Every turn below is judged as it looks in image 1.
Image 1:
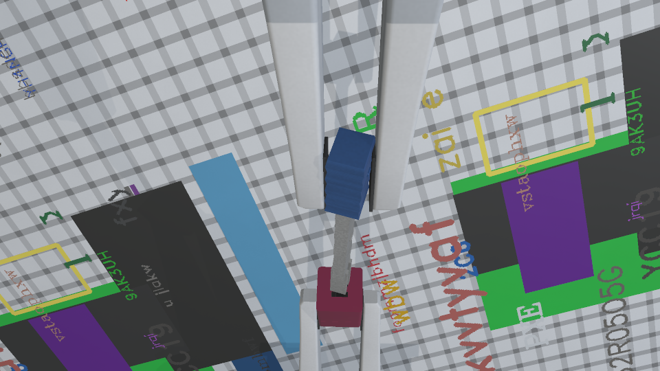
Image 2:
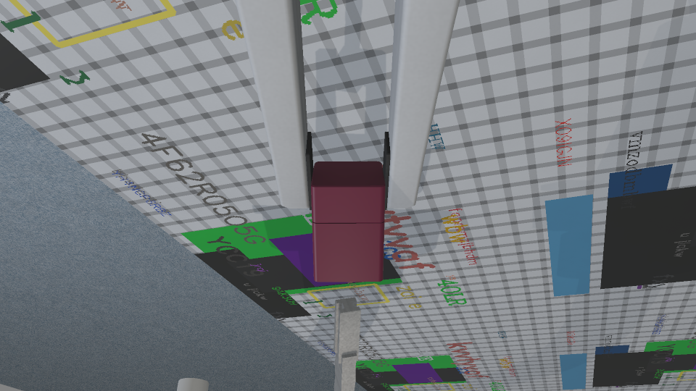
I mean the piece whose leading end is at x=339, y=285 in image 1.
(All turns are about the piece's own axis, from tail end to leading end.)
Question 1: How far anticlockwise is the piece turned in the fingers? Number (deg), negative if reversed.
-14.7
